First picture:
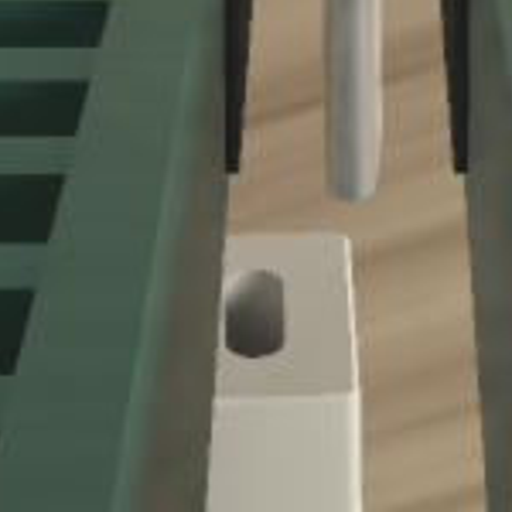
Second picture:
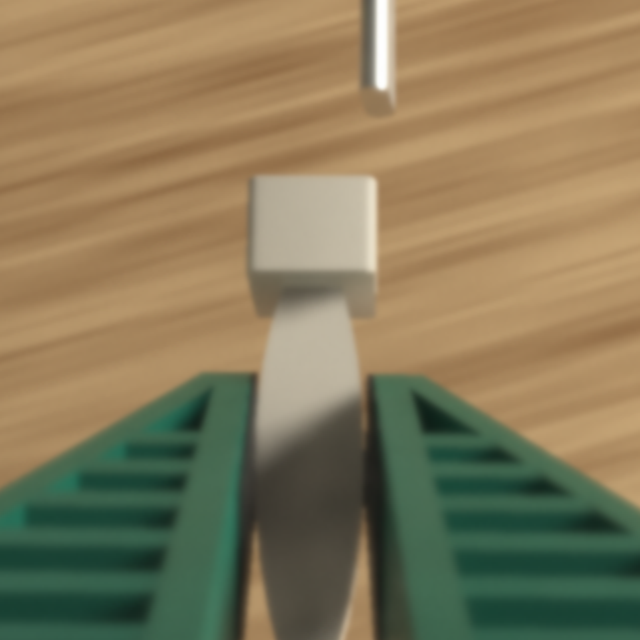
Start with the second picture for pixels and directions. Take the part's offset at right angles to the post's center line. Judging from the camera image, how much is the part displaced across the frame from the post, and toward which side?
6.0 mm toward the left
